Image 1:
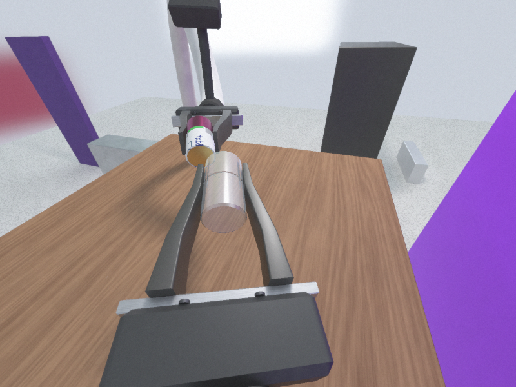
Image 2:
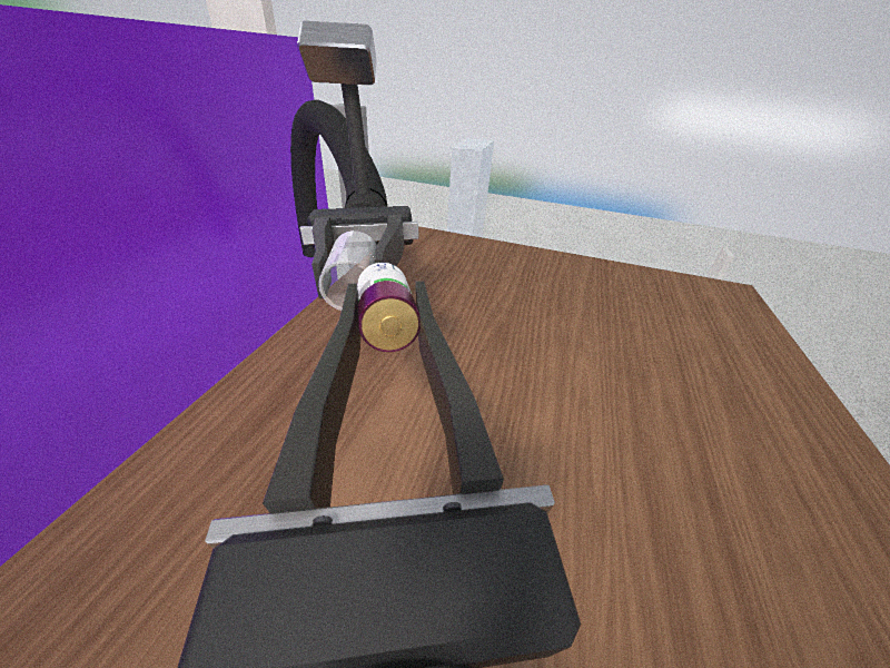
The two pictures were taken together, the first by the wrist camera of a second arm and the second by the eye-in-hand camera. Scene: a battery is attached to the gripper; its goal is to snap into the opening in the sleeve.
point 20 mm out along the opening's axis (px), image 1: (223, 153)
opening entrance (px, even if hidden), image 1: (223, 165)
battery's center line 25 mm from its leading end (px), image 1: (200, 141)
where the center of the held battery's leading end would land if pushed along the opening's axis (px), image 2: (382, 279)
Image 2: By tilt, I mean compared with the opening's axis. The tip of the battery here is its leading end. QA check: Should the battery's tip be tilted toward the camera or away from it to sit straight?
The tip should be tilted 5° toward the camera.
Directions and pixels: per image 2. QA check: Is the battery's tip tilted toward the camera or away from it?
The tip is tilted 5° away from the camera.
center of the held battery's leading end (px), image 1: (201, 157)
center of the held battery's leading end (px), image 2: (382, 286)
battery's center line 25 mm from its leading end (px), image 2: (386, 303)
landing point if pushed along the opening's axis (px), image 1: (200, 163)
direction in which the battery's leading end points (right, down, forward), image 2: [-0.21, -0.44, 0.87]
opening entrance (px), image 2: (347, 287)
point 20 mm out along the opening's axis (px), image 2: (344, 303)
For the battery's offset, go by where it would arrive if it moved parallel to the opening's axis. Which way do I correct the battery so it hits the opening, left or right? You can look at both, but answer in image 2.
left
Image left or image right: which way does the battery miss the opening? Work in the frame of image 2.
Image right
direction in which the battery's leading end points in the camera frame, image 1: [0.20, 0.73, -0.65]
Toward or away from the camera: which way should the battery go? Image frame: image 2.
Away from the camera
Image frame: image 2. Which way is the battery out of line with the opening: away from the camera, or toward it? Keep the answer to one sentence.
It is out of line toward the camera.
